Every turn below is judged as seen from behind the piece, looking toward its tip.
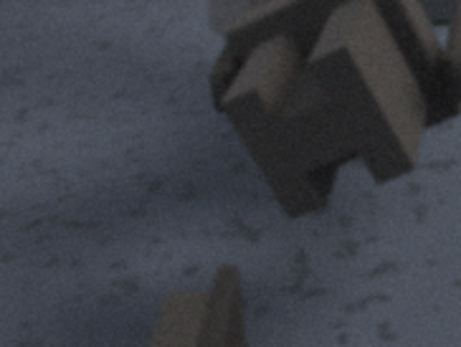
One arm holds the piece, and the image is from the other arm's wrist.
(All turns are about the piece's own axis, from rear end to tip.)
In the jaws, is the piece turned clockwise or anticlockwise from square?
Clockwise
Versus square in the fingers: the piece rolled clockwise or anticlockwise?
Clockwise
